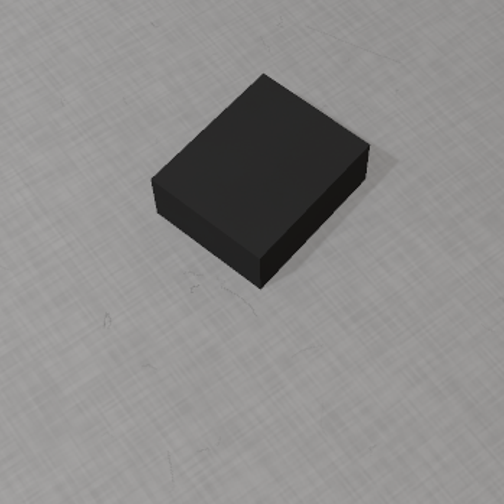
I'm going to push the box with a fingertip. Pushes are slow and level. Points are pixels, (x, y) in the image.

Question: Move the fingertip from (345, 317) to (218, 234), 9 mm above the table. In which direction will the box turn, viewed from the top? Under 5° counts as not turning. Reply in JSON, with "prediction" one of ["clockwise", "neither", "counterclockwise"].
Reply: {"prediction": "clockwise"}

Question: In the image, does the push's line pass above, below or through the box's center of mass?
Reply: Below it

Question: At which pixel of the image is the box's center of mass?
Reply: (262, 179)
